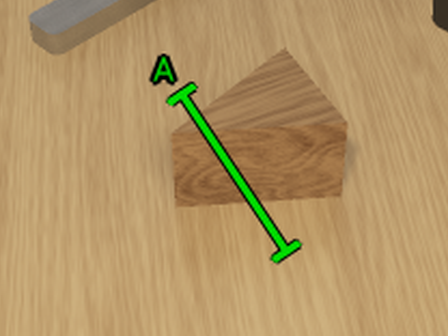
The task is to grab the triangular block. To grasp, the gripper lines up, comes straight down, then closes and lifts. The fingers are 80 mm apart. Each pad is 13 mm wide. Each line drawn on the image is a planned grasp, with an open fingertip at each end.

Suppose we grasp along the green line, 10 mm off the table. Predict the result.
It's held firmly, and lifts cleanly.
